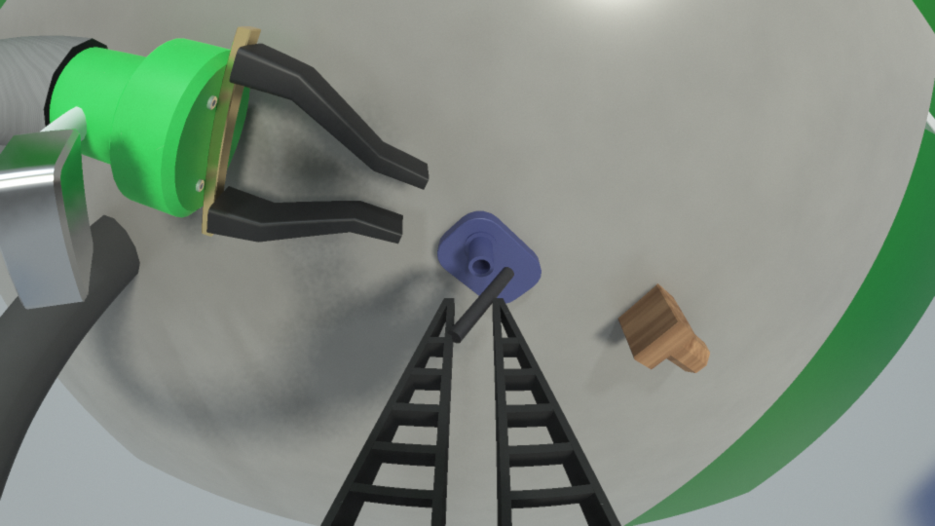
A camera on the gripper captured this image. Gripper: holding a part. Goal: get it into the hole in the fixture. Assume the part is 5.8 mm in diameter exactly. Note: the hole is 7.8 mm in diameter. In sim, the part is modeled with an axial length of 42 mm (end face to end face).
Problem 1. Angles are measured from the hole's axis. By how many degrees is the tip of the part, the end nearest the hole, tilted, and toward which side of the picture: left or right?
30.3° to the right

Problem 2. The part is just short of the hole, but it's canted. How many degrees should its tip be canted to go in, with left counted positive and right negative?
+30.3°

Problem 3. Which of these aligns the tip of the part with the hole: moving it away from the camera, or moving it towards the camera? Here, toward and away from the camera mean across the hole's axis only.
Towards

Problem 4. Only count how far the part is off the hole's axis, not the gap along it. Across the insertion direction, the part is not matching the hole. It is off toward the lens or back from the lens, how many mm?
Back from the lens, 1.9 mm.

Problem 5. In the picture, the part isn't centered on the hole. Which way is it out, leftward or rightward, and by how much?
Rightward, 11.3 mm

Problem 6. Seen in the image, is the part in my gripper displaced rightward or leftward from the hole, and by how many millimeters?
Rightward, 11.3 mm
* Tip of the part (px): (508, 272)
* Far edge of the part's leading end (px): (508, 277)
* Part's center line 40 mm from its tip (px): (457, 332)
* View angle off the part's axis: 43.7°
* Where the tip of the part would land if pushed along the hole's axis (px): (507, 268)
